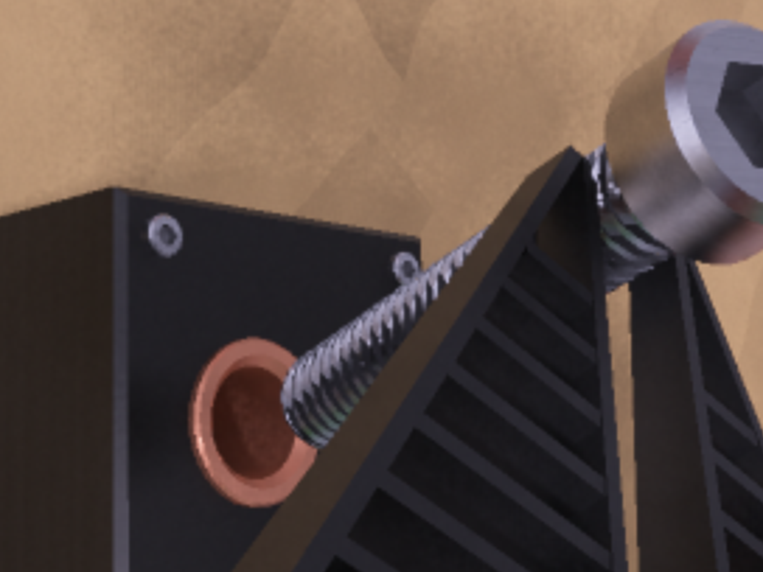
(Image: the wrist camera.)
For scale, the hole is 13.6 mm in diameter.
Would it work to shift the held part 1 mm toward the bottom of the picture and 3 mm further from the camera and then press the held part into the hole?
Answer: Not yet. Tilt the held part's back end 12.8° toward the bottom of the picture and 16.7° further from the camera, pivoting on its tip. Then make that move, and push it straight in.
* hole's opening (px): (262, 421)
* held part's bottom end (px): (326, 403)
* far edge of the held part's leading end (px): (369, 393)
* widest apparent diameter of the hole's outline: 114 px
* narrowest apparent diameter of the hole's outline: 84 px
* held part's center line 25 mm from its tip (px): (435, 332)
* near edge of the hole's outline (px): (218, 427)
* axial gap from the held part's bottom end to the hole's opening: 14 mm
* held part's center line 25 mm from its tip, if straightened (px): (497, 377)
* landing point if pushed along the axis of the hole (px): (241, 416)
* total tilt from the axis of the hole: 20.9°
